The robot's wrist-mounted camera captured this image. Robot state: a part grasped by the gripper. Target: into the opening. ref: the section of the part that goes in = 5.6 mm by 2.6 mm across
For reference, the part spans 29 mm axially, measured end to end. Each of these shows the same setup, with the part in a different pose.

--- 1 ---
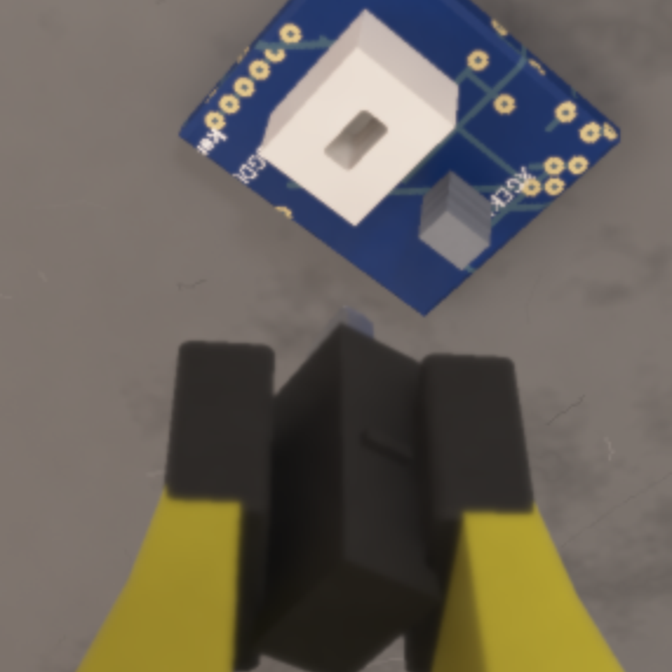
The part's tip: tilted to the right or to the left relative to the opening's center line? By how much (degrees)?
Left, 7°
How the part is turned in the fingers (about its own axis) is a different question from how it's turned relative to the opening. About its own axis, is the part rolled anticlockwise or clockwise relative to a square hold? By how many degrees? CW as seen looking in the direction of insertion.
Clockwise, 30°
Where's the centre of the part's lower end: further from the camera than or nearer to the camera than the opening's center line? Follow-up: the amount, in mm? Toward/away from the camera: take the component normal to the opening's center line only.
Nearer, 1 mm
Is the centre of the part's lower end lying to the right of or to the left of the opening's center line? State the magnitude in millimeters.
Right, 2 mm
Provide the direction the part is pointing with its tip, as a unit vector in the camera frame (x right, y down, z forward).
[-0.04, -0.69, 0.72]

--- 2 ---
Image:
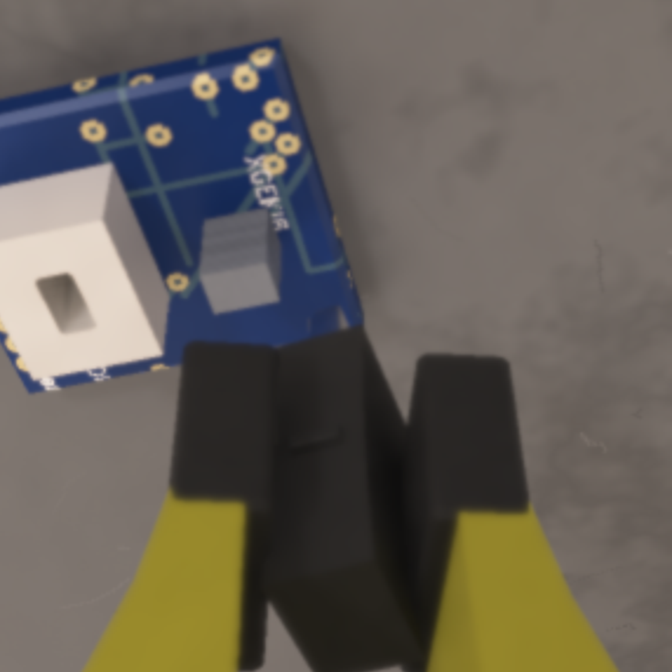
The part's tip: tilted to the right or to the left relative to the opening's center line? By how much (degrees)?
0°
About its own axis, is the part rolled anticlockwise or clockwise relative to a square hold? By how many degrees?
Anticlockwise, 23°
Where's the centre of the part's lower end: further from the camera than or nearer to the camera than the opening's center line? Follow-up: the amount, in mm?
Nearer, 8 mm
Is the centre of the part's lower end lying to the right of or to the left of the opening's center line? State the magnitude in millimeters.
Right, 22 mm
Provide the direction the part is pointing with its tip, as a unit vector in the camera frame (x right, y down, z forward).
[-0.05, -0.69, 0.72]

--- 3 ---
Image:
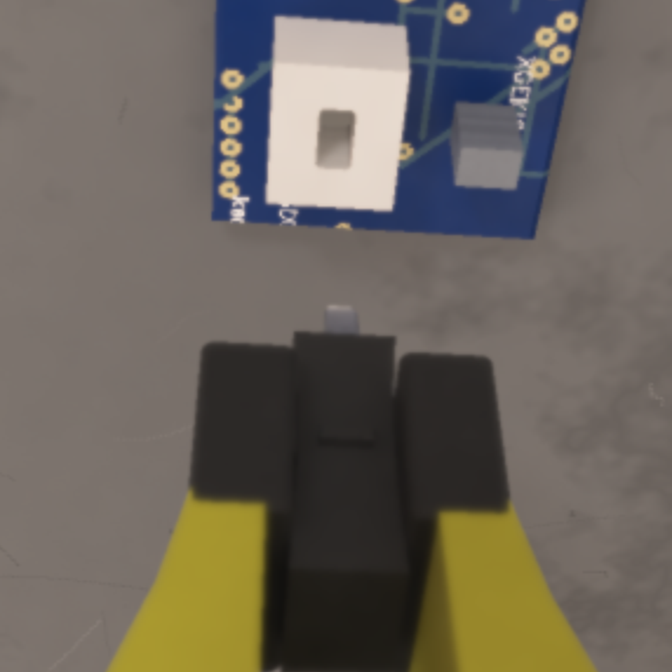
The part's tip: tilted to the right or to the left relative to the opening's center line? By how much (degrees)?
0°
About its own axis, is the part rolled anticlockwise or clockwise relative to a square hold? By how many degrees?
0°
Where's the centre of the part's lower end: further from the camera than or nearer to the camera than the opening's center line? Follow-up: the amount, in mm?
0 mm
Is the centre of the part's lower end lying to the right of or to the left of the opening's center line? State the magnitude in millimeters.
0 mm
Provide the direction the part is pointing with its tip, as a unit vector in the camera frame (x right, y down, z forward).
[-0.04, -0.69, 0.72]

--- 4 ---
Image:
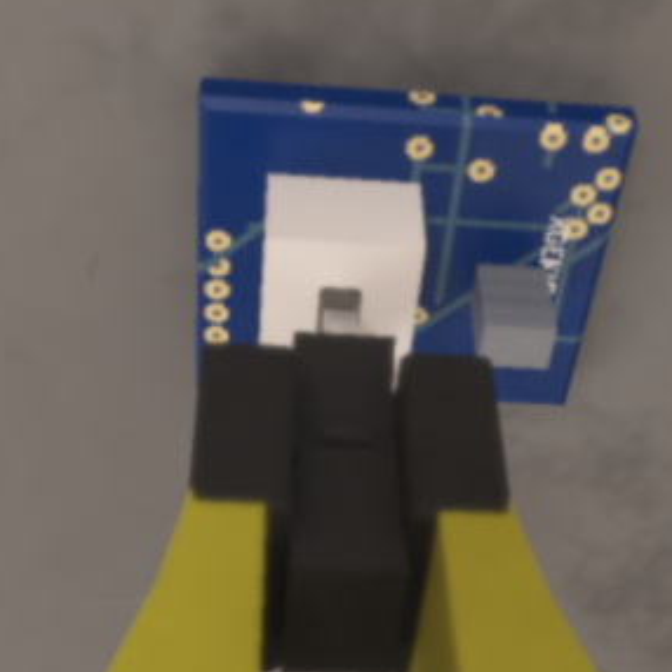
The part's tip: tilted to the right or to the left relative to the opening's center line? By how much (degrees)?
0°
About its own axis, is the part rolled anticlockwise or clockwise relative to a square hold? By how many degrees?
0°
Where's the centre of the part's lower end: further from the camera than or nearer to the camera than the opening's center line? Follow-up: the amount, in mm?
0 mm
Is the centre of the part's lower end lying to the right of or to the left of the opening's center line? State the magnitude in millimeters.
0 mm
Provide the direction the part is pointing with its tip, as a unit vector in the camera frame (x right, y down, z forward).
[-0.04, -0.69, 0.72]

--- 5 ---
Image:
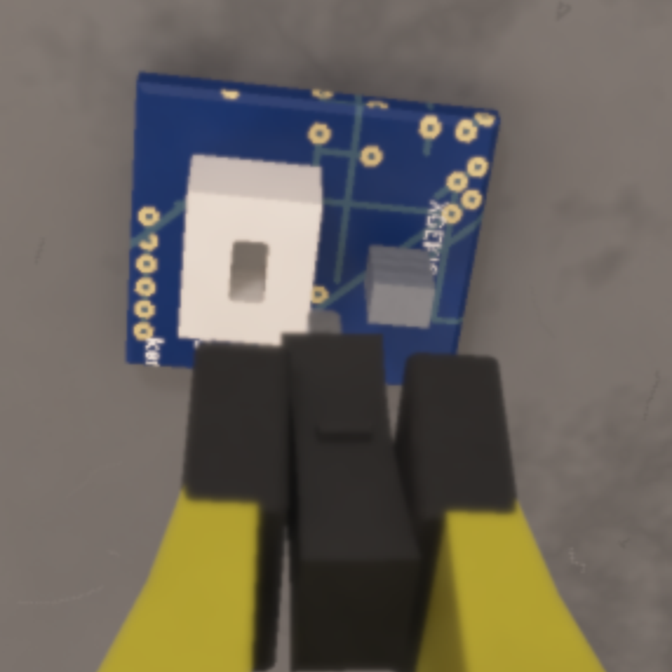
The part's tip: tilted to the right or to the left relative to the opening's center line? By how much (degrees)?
Left, 3°
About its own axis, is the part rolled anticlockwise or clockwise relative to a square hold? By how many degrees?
0°
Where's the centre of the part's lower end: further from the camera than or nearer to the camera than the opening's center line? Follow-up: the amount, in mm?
Nearer, 6 mm
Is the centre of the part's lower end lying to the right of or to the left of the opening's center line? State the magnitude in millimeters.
Right, 6 mm
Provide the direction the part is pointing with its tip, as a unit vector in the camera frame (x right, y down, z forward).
[-0.11, -0.67, 0.74]
